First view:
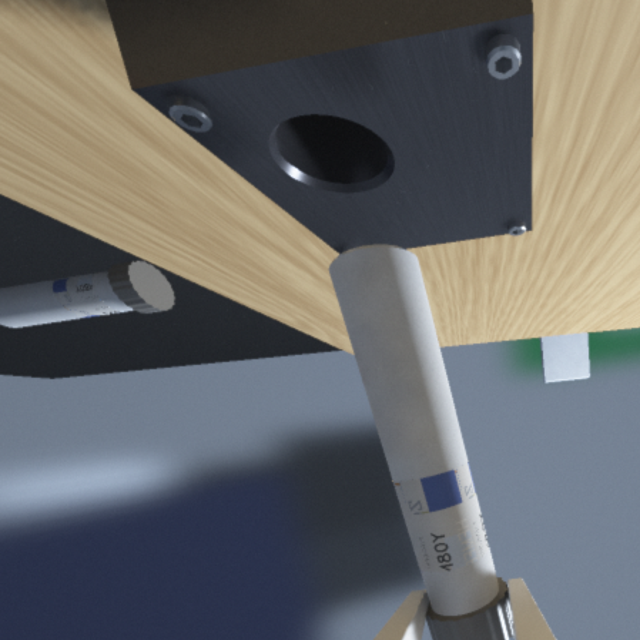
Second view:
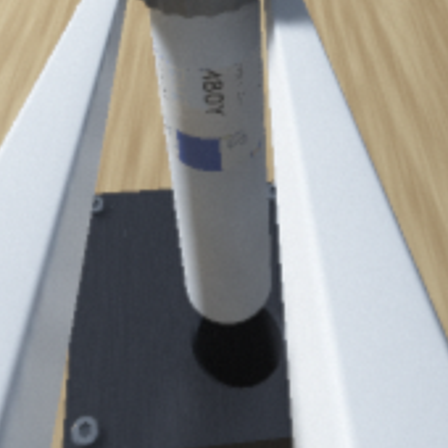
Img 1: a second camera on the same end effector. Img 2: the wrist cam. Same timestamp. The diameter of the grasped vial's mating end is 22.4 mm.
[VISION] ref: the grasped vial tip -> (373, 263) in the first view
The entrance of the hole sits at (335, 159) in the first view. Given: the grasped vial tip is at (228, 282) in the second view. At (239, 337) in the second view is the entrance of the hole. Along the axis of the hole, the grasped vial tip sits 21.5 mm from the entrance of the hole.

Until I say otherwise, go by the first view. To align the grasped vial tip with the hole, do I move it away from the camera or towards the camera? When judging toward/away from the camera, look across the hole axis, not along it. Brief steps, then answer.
The first view: tip at (373, 263), hole at (335, 159)
The second view: tip at (228, 282), hole at (239, 337)
Let g be the gap along the axis, d the offset away from the first view's camera, and s the offset to the right in the first view
s ≈ 4.4 mm
In the first view it looks 19.3 mm out along the axis: 0.87 g + 0.49 d - 0.01 s = 19.3
In the second view it looks 11.9 mm out along the axis: 0.49 g + 0.87 d + 0.09 s = 11.9
Solving: g = 21.7 mm, d = 1.0 mm
Answer: towards

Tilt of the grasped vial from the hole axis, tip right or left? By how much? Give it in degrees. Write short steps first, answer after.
Tip at (373, 263)
50 mm back along its center line: (426, 452)
If it were straight, that would be at (408, 455)
The difference has a component of 18.3 px right
At about 3.53 px/mm, that's 18.3 / 3.53 = 5.2 mm
Its rear end leans asin(5.2 / 50) = 6° that way, so its tip points left
Answer: left, 6°
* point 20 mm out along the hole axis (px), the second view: (244, 294)
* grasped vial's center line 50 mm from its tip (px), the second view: (217, 148)
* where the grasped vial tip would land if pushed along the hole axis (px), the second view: (225, 329)
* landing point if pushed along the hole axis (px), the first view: (356, 164)

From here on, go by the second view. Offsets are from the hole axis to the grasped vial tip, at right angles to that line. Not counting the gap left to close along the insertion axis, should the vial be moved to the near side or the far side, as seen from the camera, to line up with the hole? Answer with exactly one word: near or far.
near

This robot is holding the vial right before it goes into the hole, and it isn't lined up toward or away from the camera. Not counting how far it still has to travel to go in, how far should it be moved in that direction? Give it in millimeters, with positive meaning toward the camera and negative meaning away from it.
+1.8 mm

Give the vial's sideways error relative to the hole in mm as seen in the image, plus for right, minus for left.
-4.3 mm

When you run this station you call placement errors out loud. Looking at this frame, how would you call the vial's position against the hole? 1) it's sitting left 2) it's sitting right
1
